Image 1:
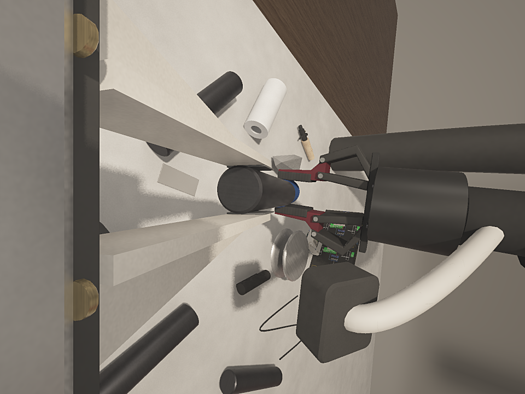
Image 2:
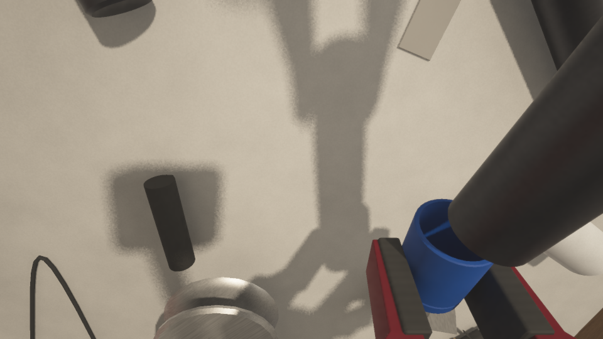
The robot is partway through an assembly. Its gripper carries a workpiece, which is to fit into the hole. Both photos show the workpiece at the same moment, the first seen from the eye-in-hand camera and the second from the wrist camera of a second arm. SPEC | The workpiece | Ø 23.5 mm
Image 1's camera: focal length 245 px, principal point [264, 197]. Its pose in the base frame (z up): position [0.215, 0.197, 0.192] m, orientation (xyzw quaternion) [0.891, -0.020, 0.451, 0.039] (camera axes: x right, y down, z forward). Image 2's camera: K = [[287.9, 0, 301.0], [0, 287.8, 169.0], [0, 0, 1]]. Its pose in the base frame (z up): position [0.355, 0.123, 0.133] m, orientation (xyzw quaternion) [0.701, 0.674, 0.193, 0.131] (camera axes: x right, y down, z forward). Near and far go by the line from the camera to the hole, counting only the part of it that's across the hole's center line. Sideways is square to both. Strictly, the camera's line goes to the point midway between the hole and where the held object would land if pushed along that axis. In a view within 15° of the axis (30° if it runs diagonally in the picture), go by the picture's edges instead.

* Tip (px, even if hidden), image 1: [283, 193]
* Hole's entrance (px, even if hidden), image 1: [278, 193]
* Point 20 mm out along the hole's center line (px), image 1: [271, 195]
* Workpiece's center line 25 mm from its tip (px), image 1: [277, 192]
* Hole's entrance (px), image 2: [457, 228]
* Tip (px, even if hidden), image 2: [487, 229]
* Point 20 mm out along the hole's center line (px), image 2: [482, 185]
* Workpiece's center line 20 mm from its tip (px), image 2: [535, 184]
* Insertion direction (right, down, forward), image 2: [0.00, 0.74, 0.67]
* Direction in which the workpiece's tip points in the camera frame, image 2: [-0.10, 0.68, 0.73]
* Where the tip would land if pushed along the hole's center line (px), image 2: [473, 248]
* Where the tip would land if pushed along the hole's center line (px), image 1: [285, 192]

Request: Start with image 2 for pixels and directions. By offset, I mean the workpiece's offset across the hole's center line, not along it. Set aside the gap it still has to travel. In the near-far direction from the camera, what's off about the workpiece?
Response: It's too near the camera.

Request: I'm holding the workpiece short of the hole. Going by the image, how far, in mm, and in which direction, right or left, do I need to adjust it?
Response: 6.7 mm, left

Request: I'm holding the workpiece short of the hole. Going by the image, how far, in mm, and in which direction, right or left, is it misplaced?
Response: 6.7 mm, right

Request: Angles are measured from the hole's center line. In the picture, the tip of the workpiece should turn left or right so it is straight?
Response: right
